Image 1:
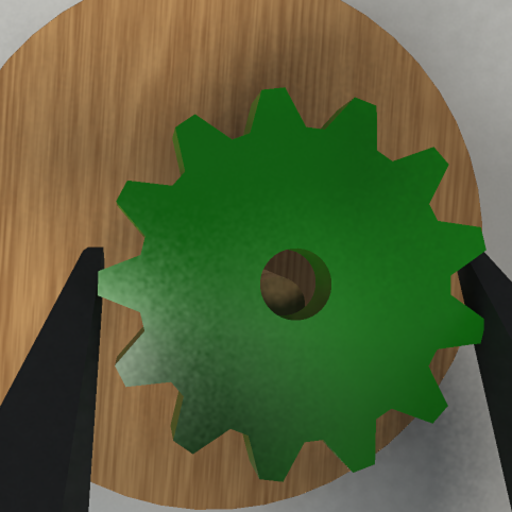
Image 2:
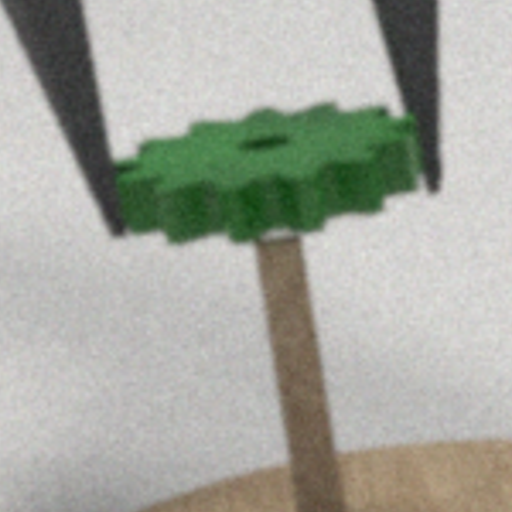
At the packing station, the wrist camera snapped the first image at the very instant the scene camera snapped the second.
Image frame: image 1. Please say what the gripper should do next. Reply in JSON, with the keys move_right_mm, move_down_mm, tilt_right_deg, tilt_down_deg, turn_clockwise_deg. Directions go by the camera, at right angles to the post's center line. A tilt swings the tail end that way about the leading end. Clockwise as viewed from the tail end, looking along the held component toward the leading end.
{"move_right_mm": 0.3, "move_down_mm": 4.3, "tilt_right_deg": -2, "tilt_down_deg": 2, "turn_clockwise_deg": 0}
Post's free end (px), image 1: (277, 304)
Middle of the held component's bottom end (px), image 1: (282, 282)
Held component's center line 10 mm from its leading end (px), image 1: (295, 284)
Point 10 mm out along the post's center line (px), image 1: (286, 311)
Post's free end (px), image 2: (277, 241)
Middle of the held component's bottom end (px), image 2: (275, 198)
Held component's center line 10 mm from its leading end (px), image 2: (265, 146)
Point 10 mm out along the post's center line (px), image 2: (269, 188)
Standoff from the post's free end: 9.1 mm
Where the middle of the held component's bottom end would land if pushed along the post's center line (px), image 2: (283, 245)
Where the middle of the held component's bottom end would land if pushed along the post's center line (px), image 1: (275, 278)
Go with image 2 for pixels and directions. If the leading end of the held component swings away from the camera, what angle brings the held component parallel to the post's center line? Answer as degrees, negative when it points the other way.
-2
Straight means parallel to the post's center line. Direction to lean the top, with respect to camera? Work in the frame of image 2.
Away from the camera.
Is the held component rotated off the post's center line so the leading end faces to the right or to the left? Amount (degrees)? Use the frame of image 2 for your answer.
Right, 1°
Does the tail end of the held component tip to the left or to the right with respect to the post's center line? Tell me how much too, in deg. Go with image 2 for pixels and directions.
Left, 1°
